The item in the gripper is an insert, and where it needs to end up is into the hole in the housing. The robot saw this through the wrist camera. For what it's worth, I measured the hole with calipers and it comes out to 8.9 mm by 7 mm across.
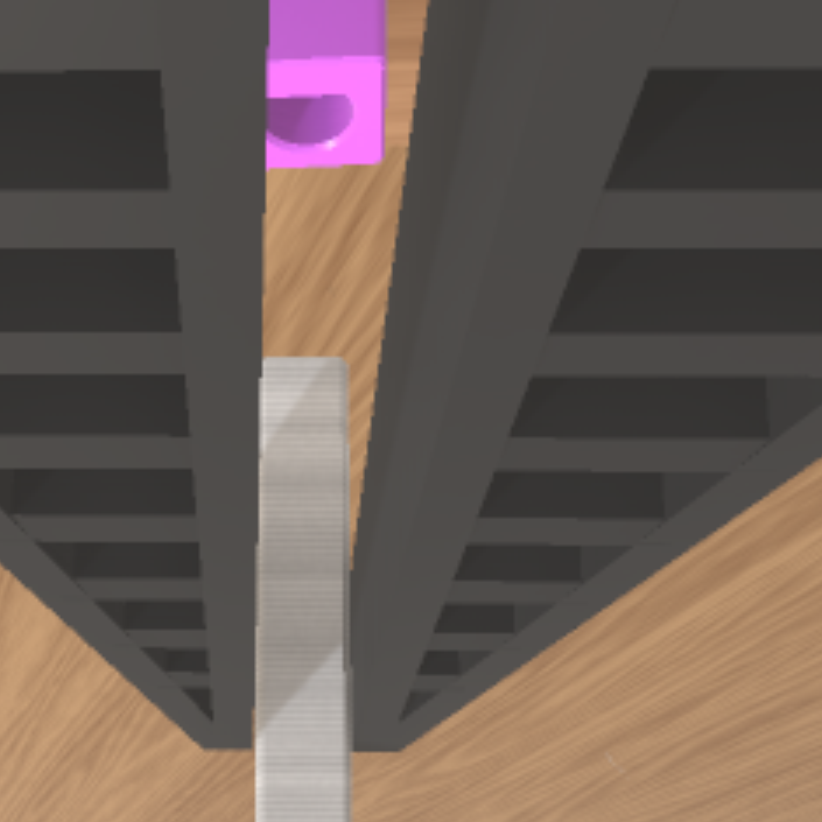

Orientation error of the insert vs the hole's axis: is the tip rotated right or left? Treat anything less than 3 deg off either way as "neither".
neither

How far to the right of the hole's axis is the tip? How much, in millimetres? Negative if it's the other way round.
-0.5

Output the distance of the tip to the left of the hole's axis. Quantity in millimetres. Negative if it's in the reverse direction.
0.5

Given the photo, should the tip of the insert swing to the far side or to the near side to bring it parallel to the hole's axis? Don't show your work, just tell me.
Far side

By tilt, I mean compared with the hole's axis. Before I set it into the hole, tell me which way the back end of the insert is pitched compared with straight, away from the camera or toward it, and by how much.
Away from the camera by 8°

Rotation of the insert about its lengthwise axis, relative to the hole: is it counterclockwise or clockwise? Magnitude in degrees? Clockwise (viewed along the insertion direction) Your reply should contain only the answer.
4 deg clockwise
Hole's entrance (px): (307, 118)
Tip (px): (301, 365)
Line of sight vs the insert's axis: 67 deg
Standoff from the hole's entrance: 26.8 mm
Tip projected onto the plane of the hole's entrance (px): (302, 116)
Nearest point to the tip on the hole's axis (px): (306, 366)
